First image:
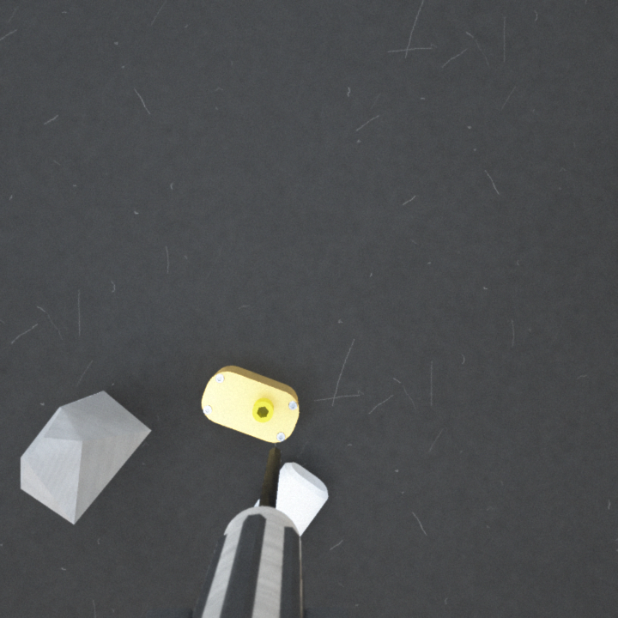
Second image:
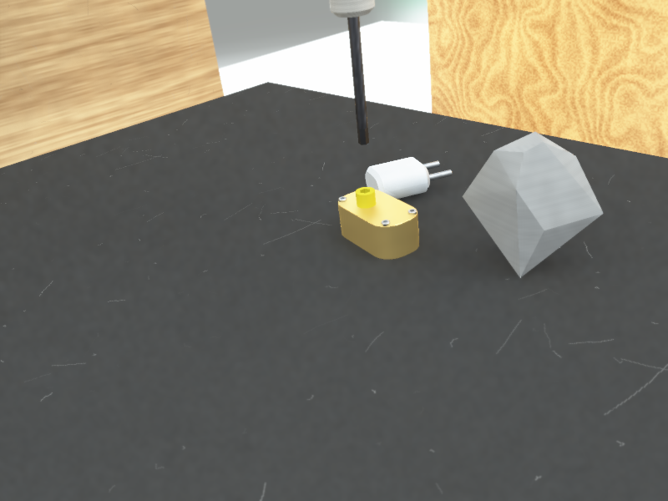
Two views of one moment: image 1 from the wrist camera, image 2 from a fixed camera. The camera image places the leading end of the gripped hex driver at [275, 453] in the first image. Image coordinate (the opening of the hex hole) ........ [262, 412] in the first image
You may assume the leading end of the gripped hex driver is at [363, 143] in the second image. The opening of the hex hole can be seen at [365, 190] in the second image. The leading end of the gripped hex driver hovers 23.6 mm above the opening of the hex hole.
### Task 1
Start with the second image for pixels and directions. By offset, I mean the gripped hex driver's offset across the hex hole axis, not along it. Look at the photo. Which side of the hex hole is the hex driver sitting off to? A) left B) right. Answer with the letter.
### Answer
B
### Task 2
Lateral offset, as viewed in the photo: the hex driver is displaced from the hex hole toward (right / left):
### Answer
Right
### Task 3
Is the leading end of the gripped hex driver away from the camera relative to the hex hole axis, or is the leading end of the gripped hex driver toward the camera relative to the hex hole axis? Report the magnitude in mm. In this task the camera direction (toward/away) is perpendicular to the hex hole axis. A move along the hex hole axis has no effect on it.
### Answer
15.4 mm away
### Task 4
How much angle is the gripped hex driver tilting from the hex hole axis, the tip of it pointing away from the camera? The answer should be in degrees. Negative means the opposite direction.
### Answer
1
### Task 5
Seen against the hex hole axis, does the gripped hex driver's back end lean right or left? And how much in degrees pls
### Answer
1° right
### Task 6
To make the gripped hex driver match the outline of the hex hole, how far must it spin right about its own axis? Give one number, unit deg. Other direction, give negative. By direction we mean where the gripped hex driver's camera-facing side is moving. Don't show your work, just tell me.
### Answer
-20
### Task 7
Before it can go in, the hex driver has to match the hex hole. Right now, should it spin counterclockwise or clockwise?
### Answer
clockwise
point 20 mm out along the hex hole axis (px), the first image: [260, 423]
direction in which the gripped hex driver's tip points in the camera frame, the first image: [-0.02, -0.01, 1.00]
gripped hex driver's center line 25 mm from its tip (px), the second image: [360, 102]
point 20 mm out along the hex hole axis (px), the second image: [361, 159]
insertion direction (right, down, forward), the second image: [0.12, 0.86, 0.49]
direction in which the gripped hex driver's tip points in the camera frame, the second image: [0.10, 0.85, 0.51]
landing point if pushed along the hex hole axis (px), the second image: [367, 180]
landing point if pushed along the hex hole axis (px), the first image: [276, 436]
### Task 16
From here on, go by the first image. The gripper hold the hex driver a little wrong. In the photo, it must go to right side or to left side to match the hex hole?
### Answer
Left side
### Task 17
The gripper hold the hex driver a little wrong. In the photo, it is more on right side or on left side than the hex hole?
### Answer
Right side
